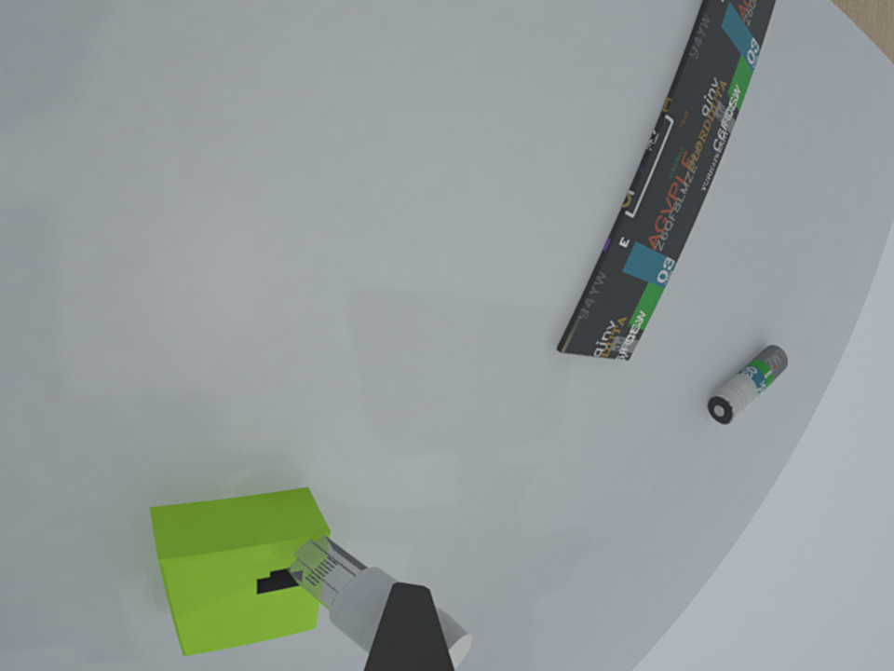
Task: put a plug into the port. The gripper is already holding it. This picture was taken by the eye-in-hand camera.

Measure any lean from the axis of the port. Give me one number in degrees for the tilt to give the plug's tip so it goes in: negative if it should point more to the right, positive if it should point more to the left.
-20°

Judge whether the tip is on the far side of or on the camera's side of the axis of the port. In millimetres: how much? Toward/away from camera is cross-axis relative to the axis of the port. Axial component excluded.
camera's side, 11 mm

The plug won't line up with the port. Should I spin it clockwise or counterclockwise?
Spin it 24° clockwise.

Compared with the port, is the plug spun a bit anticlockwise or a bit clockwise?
anticlockwise

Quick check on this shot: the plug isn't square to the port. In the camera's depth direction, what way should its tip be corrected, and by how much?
Toward the camera, 7°

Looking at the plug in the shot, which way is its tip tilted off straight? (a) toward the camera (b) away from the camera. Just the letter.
b
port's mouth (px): [279, 582]
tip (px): [309, 558]
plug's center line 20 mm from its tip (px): [372, 608]
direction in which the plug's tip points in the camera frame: [-0.77, -0.25, 0.58]
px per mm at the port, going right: 4.0
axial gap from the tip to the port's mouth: 4 mm
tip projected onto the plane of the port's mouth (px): [303, 545]
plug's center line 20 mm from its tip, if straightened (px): [346, 631]
